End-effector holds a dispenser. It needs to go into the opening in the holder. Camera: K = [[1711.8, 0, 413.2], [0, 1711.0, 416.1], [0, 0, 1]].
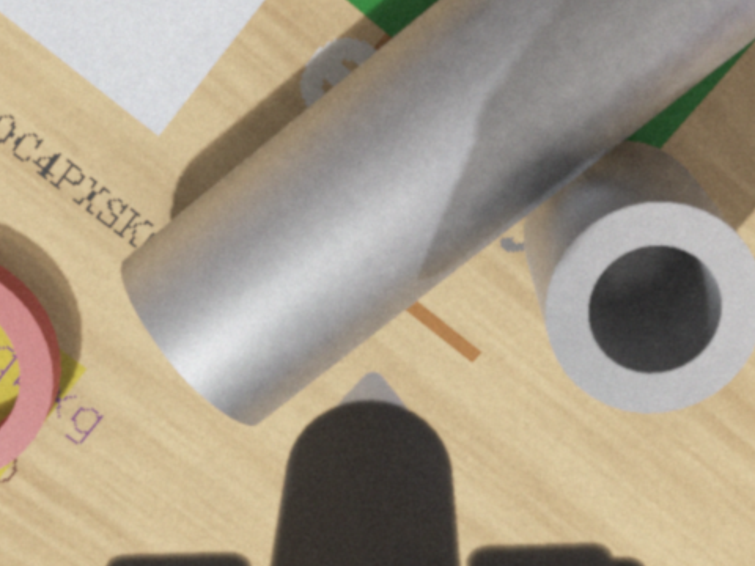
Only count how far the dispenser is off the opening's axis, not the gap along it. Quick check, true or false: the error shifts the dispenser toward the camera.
False

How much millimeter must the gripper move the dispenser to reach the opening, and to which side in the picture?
24.5 mm to the right

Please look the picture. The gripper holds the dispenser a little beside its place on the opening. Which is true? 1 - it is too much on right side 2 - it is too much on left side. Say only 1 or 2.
2
